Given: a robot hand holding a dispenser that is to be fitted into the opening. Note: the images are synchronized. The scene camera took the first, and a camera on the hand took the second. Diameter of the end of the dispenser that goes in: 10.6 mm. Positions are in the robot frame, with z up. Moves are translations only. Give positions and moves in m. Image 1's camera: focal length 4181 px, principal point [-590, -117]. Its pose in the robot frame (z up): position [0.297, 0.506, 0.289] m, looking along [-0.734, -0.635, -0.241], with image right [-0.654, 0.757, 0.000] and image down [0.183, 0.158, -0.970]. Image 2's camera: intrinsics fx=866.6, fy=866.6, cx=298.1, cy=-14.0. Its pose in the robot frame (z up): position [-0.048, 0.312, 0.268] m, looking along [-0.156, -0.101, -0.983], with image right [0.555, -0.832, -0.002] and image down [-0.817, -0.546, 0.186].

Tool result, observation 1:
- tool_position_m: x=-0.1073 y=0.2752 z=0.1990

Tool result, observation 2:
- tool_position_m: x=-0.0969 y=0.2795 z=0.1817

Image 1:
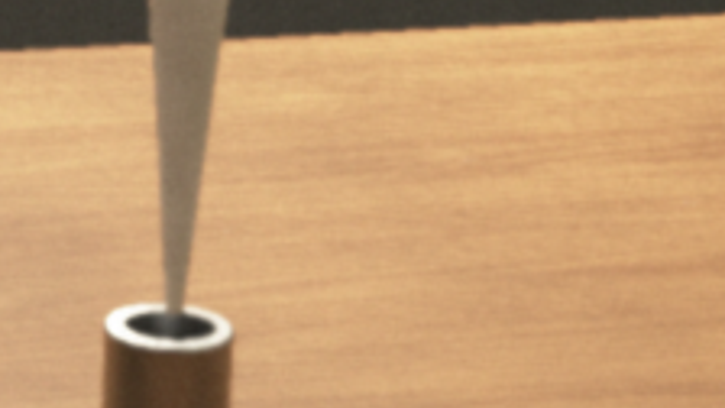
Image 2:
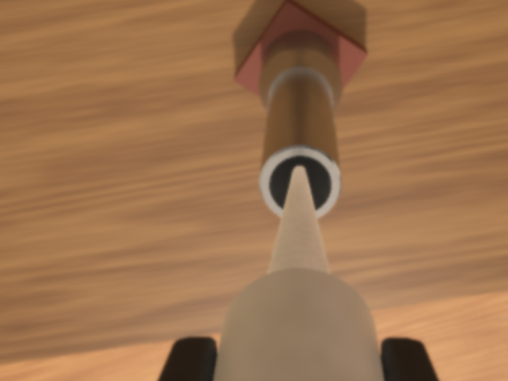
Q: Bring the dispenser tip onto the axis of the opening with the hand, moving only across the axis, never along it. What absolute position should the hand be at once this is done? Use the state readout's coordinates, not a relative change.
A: x=-0.1000 y=0.2772 z=0.1817
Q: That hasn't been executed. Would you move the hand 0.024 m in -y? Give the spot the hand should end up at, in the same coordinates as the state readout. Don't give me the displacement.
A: x=-0.0969 y=0.2555 z=0.1817
